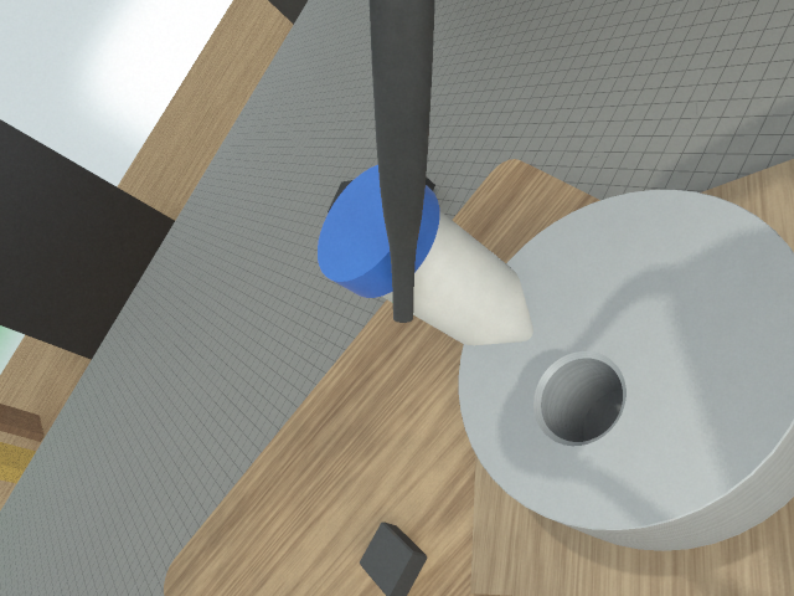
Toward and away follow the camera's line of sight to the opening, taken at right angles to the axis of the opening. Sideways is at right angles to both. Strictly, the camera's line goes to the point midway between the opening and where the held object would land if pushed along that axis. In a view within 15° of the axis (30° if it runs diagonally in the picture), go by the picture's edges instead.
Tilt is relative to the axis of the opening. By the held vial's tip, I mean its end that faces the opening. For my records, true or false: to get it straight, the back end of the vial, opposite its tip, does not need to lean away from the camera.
False
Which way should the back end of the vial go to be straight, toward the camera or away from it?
Away from the camera, by 3°.
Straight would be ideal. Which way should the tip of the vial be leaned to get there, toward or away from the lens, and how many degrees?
Toward the lens, 3°
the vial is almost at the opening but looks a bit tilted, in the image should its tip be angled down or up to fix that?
its tip should be angled down.
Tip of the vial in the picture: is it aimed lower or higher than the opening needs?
higher
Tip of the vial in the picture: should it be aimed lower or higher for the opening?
lower
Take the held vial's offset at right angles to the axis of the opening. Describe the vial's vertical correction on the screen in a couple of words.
Move it down
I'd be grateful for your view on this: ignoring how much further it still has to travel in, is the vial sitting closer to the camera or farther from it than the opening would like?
farther
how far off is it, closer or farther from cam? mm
farther, 16.2 mm
